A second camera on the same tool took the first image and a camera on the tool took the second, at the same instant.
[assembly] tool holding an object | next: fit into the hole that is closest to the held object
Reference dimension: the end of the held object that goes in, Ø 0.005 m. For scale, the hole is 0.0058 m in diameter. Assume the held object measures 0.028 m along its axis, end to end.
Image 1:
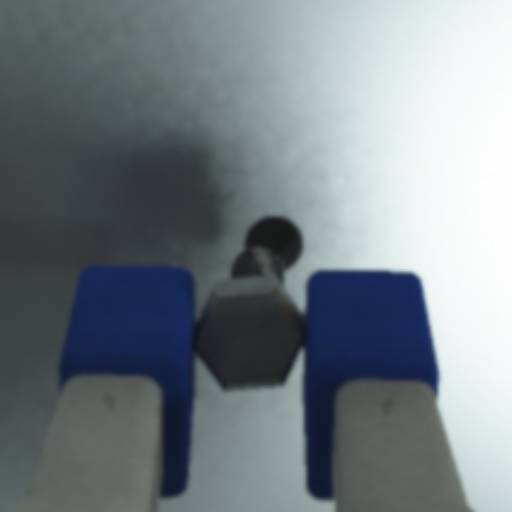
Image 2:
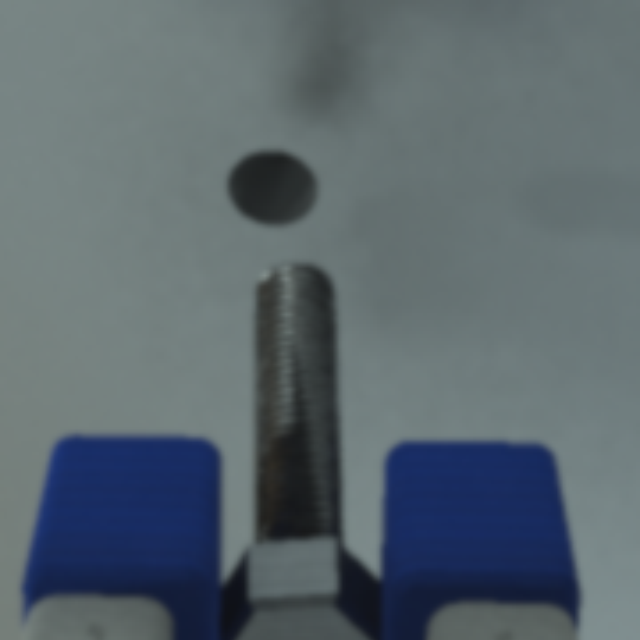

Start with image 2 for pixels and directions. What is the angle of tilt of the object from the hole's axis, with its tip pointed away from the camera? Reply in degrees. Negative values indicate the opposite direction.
-3

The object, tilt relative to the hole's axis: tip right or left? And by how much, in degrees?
6 degrees left
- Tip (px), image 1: (257, 272)
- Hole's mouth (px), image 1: (273, 244)
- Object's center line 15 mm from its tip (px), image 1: (253, 304)
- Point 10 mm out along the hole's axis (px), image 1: (282, 268)
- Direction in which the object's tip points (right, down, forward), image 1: [0.05, -0.20, 0.98]
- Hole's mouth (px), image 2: (272, 188)
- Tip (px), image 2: (295, 290)
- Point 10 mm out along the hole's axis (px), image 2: (258, 284)
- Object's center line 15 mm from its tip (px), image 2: (298, 468)
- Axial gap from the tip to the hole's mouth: 10.7 mm
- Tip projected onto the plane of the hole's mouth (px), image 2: (309, 187)
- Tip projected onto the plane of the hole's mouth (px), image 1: (250, 247)

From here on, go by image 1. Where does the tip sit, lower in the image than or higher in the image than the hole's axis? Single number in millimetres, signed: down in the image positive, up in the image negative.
0.2
